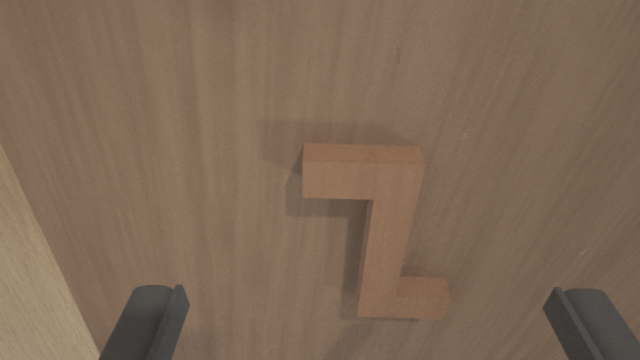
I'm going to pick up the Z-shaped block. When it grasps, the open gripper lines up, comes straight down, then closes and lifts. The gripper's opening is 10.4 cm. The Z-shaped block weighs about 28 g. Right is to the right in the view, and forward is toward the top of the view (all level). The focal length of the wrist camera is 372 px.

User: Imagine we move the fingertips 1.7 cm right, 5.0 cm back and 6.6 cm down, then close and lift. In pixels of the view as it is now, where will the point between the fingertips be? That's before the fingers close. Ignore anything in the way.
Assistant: (380, 246)

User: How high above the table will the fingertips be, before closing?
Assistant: 0.7 cm

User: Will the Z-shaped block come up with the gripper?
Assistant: Yes.
